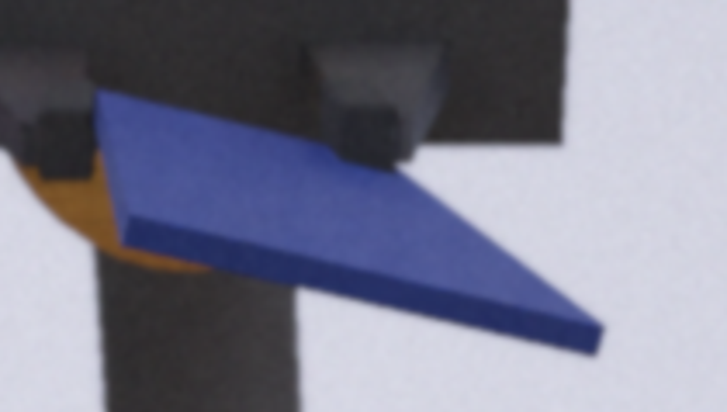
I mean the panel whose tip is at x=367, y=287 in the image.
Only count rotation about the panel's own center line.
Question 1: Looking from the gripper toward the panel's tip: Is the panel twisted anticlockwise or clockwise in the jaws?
Anticlockwise

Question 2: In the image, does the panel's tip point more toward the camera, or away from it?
Toward
